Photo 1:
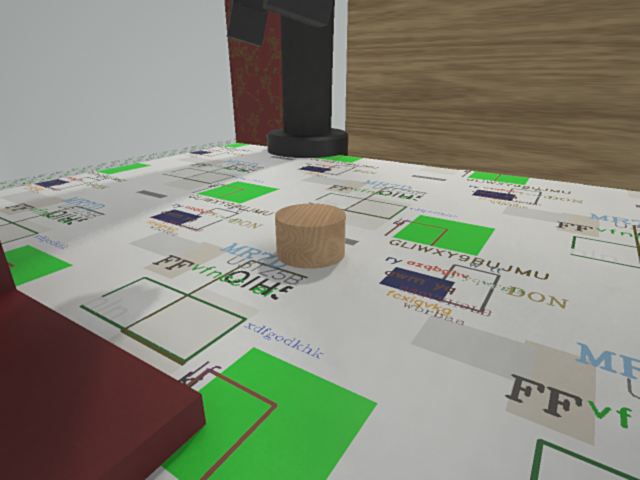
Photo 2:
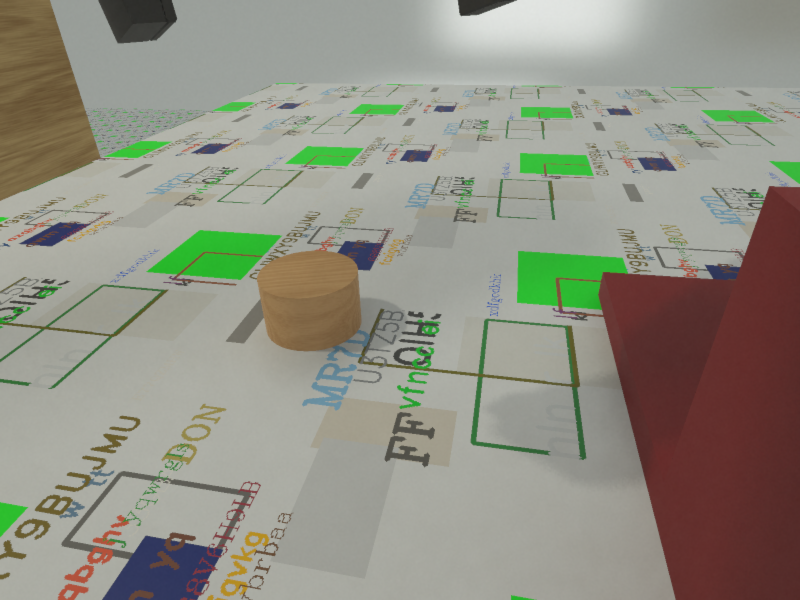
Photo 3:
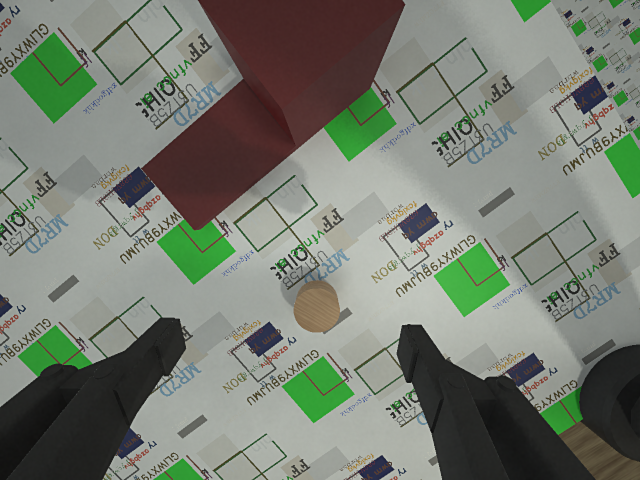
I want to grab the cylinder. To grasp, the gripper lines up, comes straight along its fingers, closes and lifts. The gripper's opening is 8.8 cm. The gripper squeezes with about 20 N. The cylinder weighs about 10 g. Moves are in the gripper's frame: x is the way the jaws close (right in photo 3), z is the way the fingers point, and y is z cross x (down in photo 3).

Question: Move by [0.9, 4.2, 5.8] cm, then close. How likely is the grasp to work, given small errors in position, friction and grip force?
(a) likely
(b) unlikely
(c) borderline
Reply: b
